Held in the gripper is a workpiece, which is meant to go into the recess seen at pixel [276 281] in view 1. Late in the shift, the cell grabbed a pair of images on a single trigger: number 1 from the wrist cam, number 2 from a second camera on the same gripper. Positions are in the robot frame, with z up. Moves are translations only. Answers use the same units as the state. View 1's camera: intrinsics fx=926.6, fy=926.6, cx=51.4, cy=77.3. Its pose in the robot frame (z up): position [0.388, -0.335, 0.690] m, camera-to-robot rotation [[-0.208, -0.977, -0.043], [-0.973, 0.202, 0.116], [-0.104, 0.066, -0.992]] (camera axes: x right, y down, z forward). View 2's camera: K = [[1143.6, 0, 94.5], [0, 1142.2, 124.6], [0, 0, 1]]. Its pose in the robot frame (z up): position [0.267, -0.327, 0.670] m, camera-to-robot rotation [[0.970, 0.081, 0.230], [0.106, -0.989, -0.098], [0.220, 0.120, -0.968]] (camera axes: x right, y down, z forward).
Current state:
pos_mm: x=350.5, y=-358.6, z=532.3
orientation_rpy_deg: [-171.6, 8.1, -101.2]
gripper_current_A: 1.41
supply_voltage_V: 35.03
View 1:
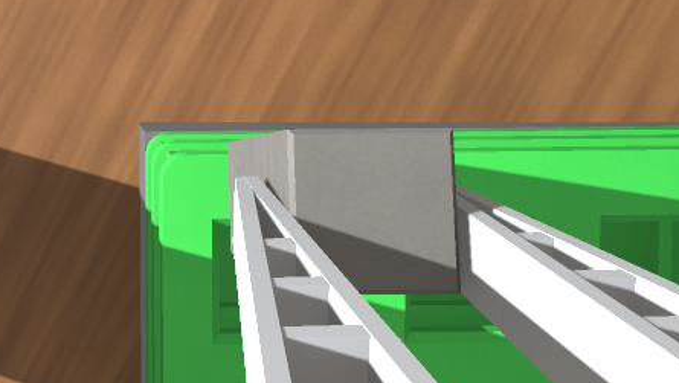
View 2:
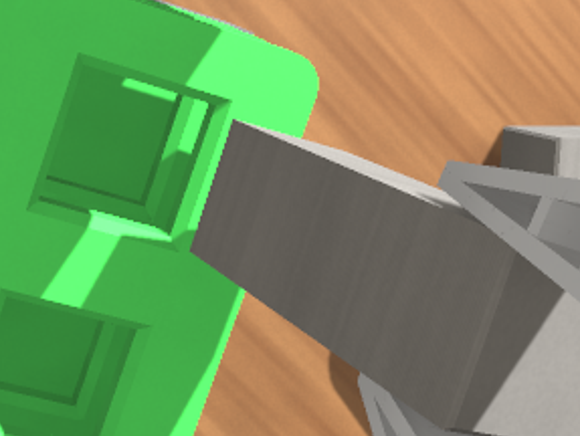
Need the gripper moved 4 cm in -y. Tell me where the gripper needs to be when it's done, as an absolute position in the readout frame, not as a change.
x=350.5, y=-398.6, z=532.3

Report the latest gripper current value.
1.41 A
